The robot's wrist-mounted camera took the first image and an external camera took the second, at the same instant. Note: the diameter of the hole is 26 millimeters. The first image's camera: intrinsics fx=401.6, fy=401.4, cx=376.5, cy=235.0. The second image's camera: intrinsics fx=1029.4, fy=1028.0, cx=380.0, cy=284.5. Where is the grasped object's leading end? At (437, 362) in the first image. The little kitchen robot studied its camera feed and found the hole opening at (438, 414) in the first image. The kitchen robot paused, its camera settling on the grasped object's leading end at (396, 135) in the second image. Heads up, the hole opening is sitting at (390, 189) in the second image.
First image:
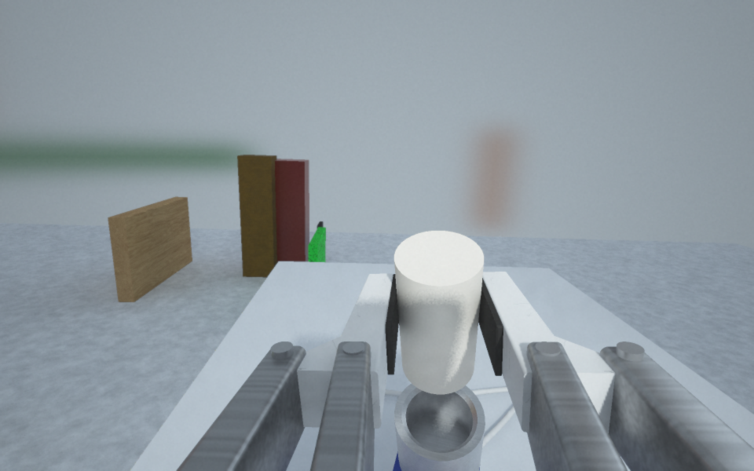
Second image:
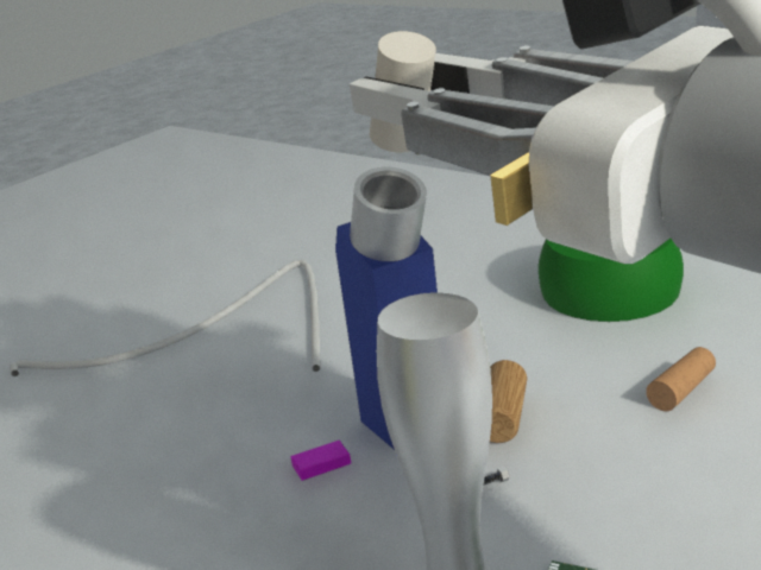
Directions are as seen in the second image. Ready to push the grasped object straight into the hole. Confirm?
Yes. It's lined up and straight, so guide it straight in.
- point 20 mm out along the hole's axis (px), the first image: (439, 383)
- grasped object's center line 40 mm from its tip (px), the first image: (438, 274)
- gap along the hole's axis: 32.0 mm
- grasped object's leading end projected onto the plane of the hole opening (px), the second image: (389, 190)
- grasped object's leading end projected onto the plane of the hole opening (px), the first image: (437, 414)

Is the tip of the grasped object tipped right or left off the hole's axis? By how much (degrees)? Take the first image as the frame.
left, 0.1 deg
